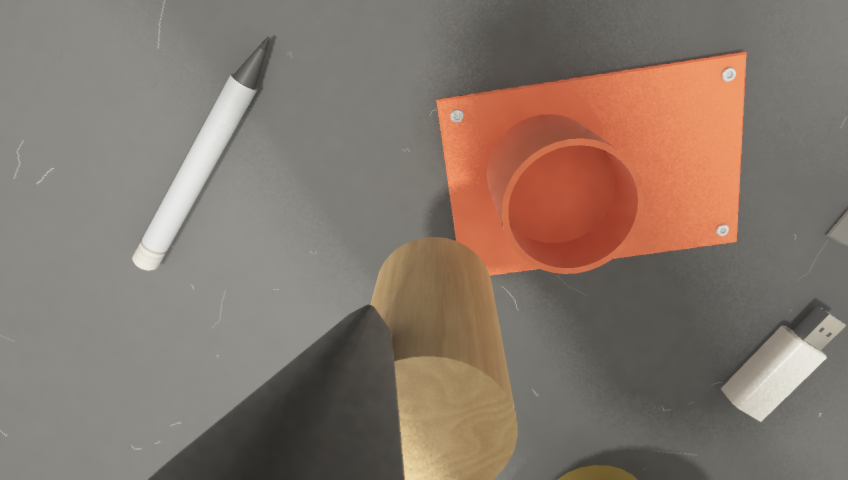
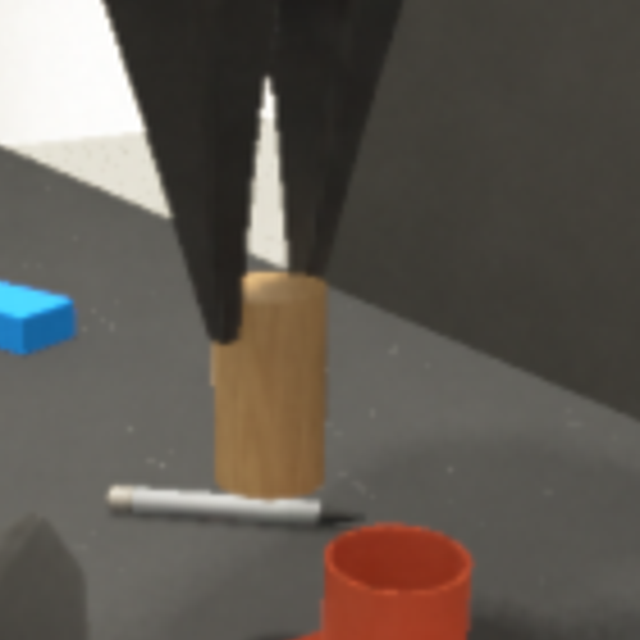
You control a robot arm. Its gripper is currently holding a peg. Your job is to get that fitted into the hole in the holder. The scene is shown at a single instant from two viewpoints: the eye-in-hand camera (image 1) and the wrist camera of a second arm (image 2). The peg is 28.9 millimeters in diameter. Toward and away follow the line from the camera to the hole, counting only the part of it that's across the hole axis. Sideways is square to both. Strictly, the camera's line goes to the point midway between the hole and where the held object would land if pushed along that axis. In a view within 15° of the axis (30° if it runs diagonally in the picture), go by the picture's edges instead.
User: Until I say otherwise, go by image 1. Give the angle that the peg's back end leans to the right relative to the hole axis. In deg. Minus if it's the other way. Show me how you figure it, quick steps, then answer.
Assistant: Tip at [433, 291]
50 mm back along its center line: [429, 422]
If it were straight, that would be at [438, 424]
The difference has a component of 7.6 px to the left
At about 5.84 px/mm, that's 7.6 / 5.84 = 1.3 mm
Its back end leans asin(1.3 / 50) = 1° that way, so its tip points to the right
Final answer: -1
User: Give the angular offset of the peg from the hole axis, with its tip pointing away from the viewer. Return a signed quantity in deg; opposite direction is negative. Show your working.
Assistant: If it were straight, the peg would be seen about 27° from end-on
It's seen about 26° from end-on
Its back end leans 27 - 26 = 1° toward the viewer, so its tip points away from the viewer
Final answer: 1
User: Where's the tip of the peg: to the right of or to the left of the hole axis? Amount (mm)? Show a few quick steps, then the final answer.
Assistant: Tip at [433, 291], hole at [572, 209]
Gap along the axis ≈ 10.5 mm
Pushed straight in, it lands at [433, 273]
Its miss has a component of 152.8 px to the left
Scale that way ≈ 3.87 px/mm
Offset = 152.8 / 3.87 = 39.5 mm
Final answer: 39.5 mm left
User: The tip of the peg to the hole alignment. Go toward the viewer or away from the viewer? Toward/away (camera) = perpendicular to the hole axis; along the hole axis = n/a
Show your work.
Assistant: Image 1: tip at [433, 291], hole at [572, 209]
Image 2: tip at [269, 478], hole at [397, 558]
Let g be the gap along the axis, d the offset away from image 1's camera, and s the offset to the right in image 1
s ≈ -39.5 mm
In image 1 it looks -3.8 mm out along the axis: 0.4 g + 0.87 d + 0.3 s = -3.8
In image 2 it looks 18.8 mm out along the axis: 0.88 g - 0.38 d - 0.29 s = 18.8
Solving: g = 10.3 mm, d = 4.5 mm
Final answer: Toward
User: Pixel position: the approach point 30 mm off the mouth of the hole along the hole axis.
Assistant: [608, 255]
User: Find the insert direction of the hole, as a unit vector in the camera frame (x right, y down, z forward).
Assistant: [0.00, -0.37, 0.93]
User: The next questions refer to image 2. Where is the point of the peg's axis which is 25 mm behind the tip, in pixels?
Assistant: [269, 389]
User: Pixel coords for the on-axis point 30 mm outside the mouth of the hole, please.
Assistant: [403, 448]
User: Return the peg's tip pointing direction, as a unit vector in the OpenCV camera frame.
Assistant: [0.02, 0.94, 0.34]
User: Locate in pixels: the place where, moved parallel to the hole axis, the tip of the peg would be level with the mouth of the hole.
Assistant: [269, 513]
